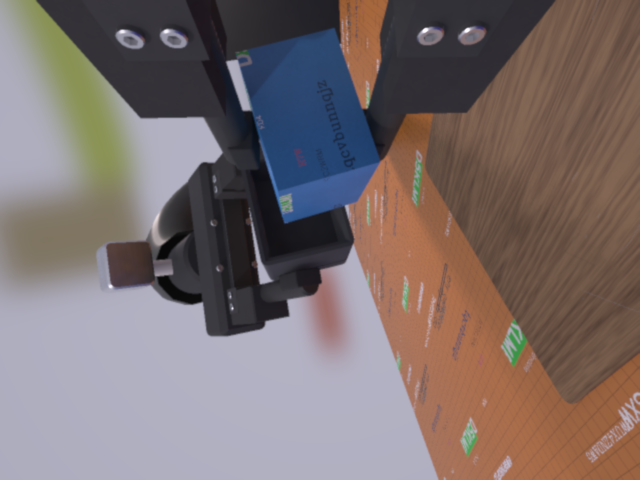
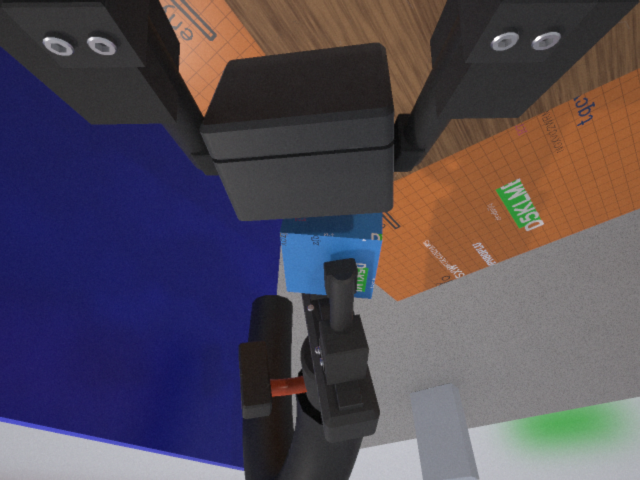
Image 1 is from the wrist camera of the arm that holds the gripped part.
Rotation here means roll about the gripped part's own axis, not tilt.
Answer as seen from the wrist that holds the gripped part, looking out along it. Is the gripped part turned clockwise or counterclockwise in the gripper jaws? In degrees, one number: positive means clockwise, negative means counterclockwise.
-16
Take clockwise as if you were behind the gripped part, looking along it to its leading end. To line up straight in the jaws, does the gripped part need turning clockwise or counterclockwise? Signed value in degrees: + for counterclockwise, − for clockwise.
-16
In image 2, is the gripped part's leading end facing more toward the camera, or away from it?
toward
